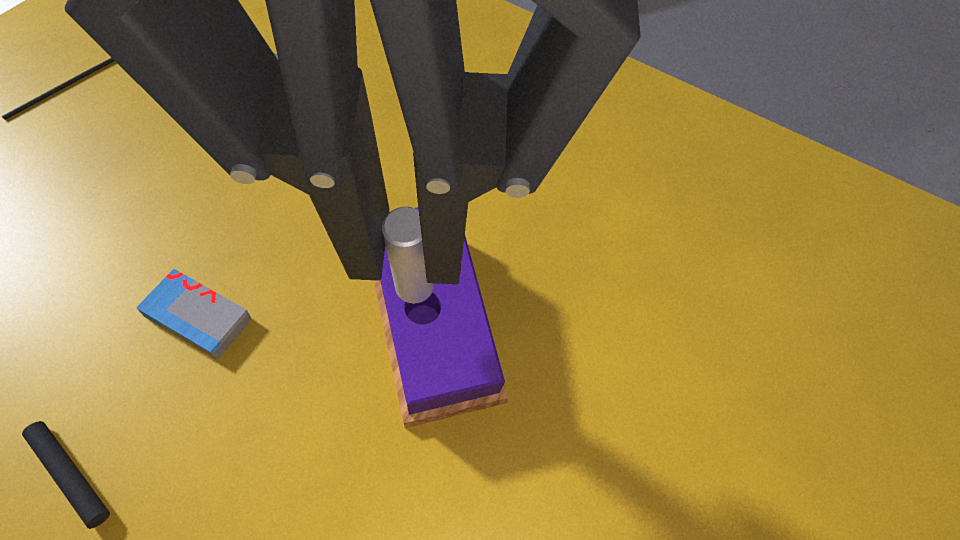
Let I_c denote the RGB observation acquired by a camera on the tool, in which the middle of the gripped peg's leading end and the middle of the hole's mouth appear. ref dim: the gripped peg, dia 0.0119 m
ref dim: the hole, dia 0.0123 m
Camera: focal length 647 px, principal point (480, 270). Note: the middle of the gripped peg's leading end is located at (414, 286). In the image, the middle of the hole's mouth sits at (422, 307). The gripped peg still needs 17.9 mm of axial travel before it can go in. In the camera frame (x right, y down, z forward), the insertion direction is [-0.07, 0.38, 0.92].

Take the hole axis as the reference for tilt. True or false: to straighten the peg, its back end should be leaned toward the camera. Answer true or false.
true
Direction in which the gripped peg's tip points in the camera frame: [-0.03, 0.43, 0.90]

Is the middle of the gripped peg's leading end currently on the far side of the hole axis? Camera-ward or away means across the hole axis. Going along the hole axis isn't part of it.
Yes
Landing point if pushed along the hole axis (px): (415, 305)

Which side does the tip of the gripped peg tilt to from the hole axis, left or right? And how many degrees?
Right, 2°
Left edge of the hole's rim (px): (404, 307)
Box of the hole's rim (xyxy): [404, 290, 440, 324]
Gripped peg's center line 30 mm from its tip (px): (407, 240)
